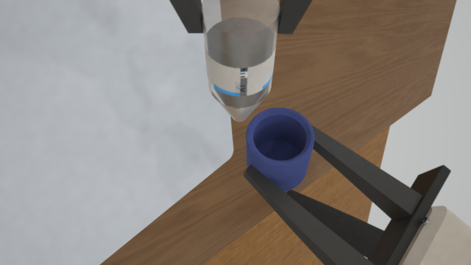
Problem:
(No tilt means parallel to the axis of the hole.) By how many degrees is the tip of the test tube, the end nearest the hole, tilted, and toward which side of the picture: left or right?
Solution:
2° to the left

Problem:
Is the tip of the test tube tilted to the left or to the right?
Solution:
The tip is tilted to the left.

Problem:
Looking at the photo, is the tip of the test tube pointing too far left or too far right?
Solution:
It's pointing too far left.

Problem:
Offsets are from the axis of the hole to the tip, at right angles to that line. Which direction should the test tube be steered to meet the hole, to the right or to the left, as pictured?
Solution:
It should be steered to the right.

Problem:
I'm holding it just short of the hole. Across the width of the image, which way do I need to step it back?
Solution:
To the right.

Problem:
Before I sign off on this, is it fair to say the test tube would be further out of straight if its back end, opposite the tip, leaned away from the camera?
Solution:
Yes
